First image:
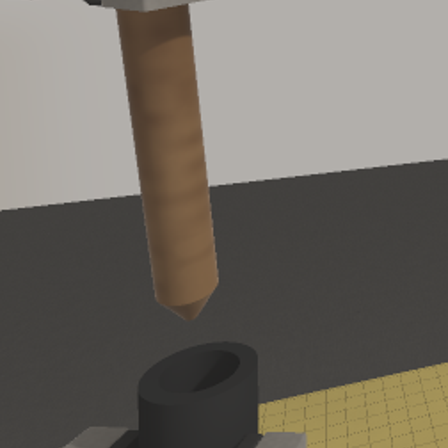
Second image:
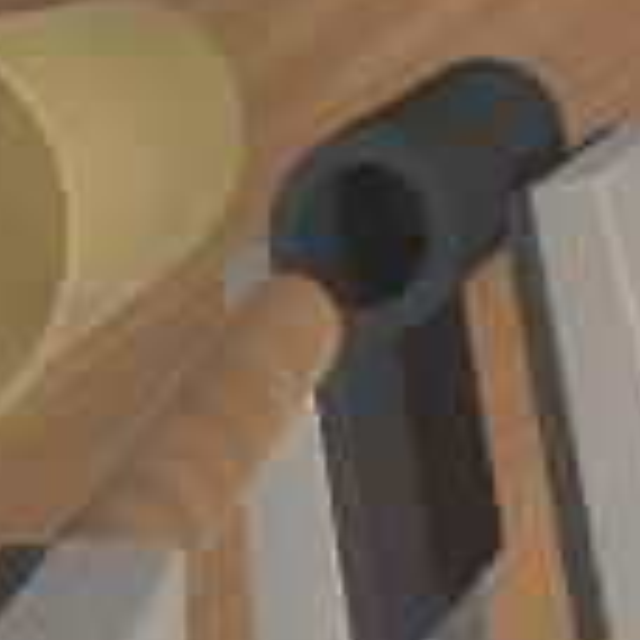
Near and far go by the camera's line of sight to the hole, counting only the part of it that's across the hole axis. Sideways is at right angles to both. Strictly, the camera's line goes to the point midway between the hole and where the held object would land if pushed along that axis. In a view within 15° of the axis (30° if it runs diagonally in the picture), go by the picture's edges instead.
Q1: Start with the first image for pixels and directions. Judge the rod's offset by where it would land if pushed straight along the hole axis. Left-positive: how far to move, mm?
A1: -0.9 mm
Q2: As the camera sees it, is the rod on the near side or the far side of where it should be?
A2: the near side
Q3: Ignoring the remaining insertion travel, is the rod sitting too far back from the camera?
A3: No.
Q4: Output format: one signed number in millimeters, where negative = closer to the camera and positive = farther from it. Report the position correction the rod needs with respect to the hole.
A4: 0.9
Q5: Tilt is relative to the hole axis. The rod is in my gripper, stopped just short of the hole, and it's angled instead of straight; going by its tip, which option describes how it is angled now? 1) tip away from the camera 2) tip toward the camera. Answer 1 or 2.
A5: 1
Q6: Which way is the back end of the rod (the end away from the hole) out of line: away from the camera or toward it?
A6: Toward it
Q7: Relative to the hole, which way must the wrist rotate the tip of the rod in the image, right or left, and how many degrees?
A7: Left, 4 degrees
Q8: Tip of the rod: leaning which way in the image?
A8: Right
